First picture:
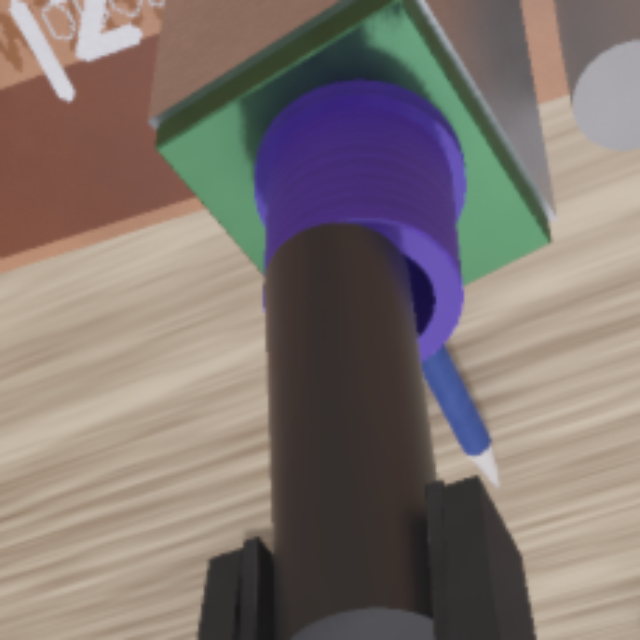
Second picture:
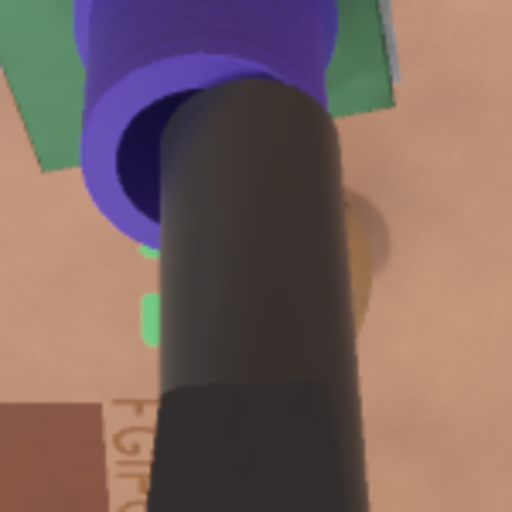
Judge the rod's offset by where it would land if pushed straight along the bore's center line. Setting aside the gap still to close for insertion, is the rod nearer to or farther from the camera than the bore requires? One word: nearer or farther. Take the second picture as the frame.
nearer
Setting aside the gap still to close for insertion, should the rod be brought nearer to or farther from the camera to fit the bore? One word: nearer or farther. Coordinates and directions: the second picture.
farther
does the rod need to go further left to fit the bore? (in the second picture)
yes
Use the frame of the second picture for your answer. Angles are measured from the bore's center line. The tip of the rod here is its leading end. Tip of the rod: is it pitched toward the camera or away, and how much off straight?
Toward, 3°
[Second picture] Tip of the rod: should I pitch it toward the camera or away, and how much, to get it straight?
Away, 3°
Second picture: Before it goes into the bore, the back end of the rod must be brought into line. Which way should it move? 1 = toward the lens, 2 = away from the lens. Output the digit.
1
